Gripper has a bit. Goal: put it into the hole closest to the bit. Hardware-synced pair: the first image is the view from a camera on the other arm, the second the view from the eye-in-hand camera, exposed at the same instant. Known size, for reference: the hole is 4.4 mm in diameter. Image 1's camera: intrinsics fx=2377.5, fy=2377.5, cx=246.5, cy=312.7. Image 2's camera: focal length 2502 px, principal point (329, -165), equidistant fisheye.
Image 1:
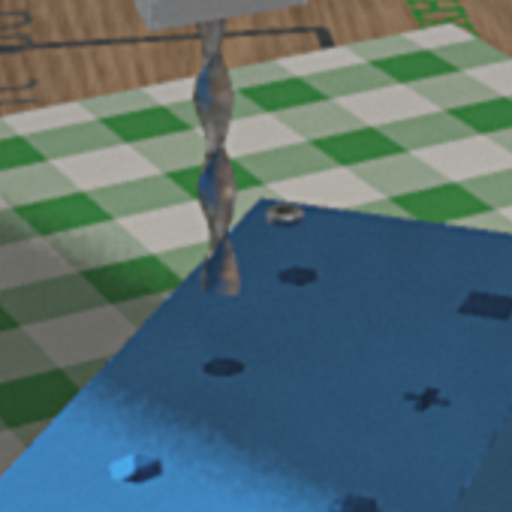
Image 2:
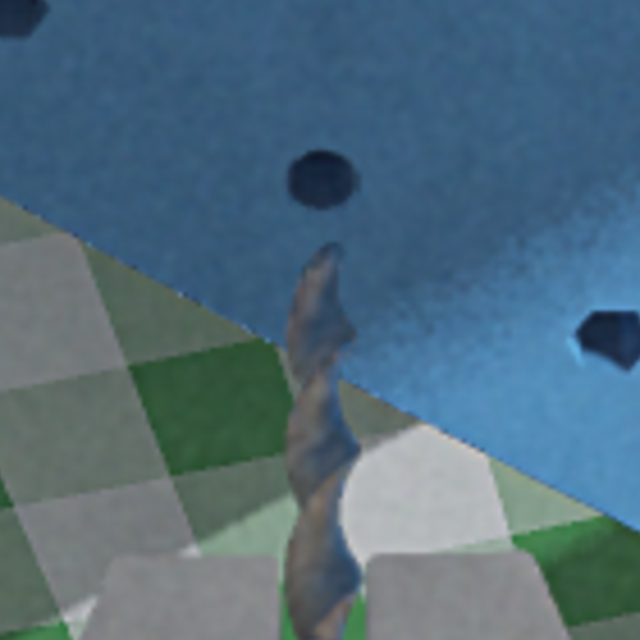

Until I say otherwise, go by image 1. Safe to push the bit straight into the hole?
Yes. It's lined up and straight, so slide it straight in.
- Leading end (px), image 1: (220, 291)
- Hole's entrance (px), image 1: (223, 365)
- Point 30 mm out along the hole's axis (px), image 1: (214, 102)
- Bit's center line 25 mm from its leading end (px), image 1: (212, 66)
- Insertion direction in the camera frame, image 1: [0.02, 0.89, 0.46]
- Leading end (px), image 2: (321, 265)
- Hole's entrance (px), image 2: (321, 183)
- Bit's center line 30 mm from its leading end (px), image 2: (324, 613)
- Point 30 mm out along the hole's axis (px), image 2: (324, 497)
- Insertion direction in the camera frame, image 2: [-0.01, -0.43, 0.91]
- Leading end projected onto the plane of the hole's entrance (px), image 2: (321, 184)
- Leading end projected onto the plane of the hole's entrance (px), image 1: (222, 365)
